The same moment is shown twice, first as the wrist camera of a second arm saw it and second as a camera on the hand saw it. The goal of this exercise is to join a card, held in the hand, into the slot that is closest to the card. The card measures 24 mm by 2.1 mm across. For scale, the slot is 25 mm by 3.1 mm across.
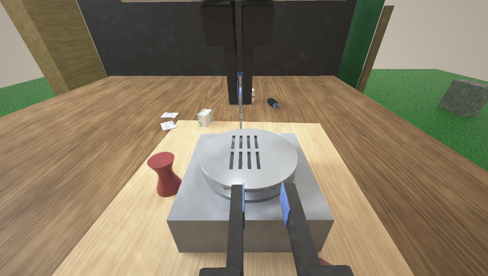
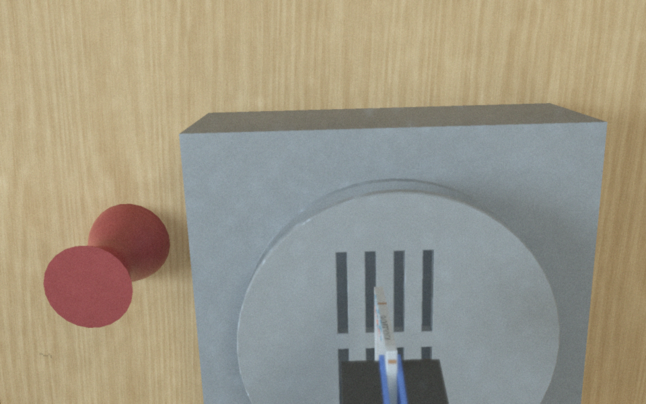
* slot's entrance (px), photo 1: (241, 141)
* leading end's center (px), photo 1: (241, 122)
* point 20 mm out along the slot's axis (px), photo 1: (240, 125)
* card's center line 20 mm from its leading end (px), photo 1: (240, 103)
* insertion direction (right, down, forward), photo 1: [0.01, 0.84, 0.54]
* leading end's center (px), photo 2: (378, 331)
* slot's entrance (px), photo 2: (370, 293)
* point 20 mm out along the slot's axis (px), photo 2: (376, 325)
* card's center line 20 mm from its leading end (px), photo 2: (386, 373)
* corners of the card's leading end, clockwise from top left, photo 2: (374, 286), (382, 286), (383, 373), (374, 373)
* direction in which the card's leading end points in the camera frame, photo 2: [0.00, -0.27, 0.96]
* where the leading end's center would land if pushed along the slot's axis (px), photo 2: (372, 293)
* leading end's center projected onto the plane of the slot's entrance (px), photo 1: (241, 141)
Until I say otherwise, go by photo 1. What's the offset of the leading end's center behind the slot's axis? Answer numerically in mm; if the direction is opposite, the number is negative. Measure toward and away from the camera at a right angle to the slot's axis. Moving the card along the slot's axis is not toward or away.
0
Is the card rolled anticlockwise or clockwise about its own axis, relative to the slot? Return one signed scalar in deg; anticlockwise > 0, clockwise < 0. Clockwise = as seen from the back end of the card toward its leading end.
0
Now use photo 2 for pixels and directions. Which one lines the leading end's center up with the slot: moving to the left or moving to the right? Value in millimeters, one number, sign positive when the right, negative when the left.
0
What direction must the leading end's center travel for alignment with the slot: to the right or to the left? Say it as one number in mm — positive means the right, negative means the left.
0
